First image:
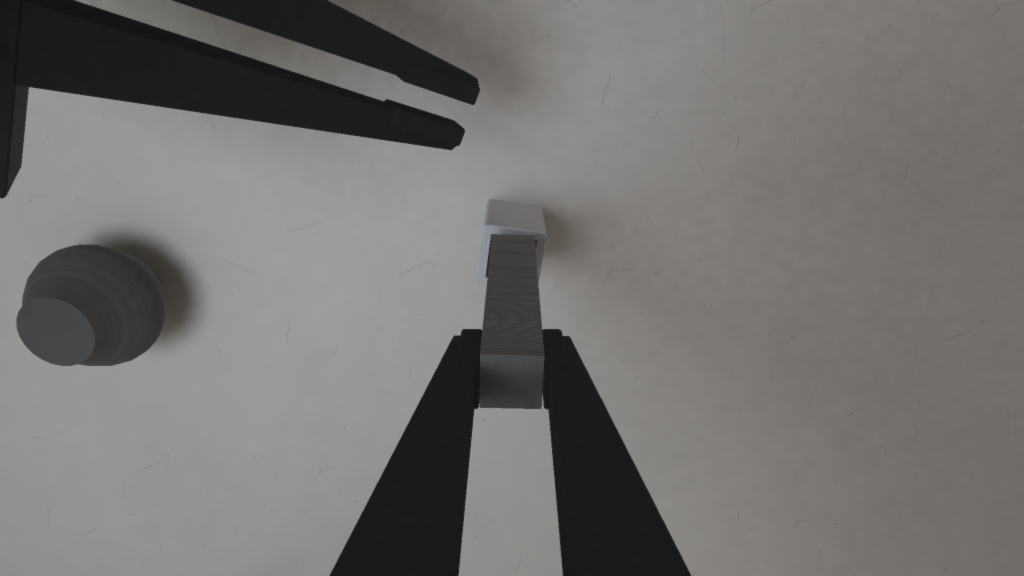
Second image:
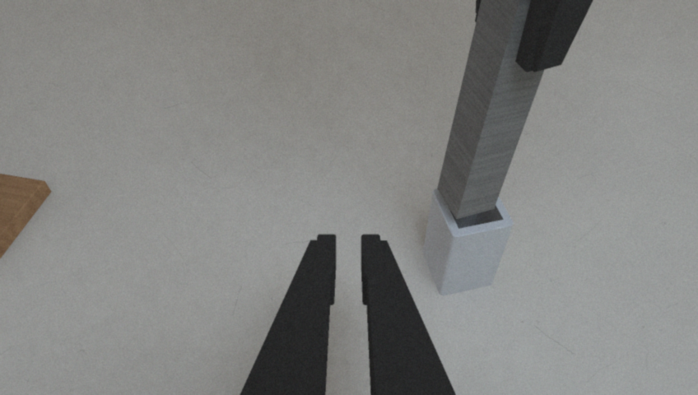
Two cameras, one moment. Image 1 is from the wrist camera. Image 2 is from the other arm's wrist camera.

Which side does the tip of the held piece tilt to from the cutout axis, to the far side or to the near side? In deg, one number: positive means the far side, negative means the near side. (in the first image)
-3
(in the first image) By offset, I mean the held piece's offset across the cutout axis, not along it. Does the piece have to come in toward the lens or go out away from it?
out
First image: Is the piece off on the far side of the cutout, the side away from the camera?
No
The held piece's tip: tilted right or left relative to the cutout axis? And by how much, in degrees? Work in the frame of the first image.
0°
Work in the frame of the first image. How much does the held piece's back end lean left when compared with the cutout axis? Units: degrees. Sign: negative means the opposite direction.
0
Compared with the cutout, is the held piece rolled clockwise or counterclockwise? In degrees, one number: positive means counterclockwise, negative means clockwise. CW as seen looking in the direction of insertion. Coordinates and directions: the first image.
+7
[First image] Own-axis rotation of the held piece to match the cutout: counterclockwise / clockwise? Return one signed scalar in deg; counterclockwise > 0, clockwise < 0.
-7
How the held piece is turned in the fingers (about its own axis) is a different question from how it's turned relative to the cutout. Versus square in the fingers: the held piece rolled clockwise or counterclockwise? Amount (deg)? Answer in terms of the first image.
1° clockwise
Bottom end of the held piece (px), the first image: (512, 254)
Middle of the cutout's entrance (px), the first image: (511, 258)
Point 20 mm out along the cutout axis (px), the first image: (510, 278)
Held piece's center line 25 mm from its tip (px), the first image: (512, 283)
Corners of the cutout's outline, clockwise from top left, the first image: (491, 233), (537, 240), (530, 283), (485, 277)
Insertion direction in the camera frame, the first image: [0.00, -0.37, 0.93]
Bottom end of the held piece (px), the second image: (465, 198)
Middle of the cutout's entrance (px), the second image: (472, 206)
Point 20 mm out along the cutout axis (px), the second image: (481, 167)
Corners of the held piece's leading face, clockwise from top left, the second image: (437, 188), (473, 179), (494, 208), (456, 219)
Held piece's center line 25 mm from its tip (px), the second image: (480, 146)
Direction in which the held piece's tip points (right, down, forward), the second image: [-0.04, 0.67, 0.74]
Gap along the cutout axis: 5 mm
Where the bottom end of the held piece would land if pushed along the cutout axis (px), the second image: (463, 208)
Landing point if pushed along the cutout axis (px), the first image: (512, 249)
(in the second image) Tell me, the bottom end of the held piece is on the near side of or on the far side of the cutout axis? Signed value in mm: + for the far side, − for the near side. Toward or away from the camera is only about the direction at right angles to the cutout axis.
-2
